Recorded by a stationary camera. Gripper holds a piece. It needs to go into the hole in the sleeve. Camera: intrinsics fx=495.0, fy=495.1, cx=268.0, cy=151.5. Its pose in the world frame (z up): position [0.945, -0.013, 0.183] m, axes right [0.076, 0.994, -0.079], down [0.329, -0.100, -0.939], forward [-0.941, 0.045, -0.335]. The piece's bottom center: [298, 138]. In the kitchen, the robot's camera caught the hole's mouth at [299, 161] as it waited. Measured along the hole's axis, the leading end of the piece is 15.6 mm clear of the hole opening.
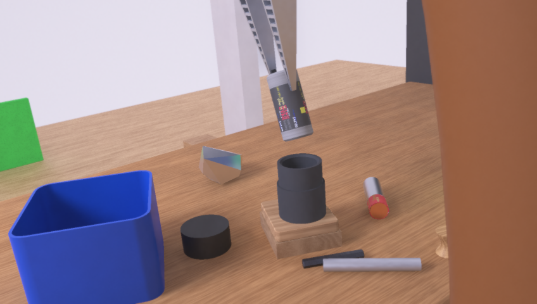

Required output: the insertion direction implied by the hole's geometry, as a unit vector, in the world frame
[0.00, 0.00, -1.00]
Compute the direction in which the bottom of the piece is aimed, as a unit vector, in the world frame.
[0.31, 0.16, -0.94]
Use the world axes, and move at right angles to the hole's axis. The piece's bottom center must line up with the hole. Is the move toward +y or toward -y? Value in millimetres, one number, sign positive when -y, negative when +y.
4
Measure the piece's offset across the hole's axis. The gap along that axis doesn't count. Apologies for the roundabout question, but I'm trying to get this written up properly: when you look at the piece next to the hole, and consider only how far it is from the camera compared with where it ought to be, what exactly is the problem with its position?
It's too far from the camera
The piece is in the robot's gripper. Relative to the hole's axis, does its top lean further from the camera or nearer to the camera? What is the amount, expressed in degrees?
17° further
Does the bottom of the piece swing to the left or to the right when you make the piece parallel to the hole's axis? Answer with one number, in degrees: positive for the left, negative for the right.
11
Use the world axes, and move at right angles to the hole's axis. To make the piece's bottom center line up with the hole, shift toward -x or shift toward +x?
+x
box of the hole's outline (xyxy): [281, 154, 317, 167]
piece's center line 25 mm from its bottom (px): [292, 114]
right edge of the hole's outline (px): [317, 159]
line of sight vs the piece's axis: 89°
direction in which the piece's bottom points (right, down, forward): [0.26, 0.96, 0.03]
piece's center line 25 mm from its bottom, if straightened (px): [297, 114]
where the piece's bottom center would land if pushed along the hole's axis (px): [299, 152]
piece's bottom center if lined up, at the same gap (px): [298, 146]
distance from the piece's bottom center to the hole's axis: 25 mm
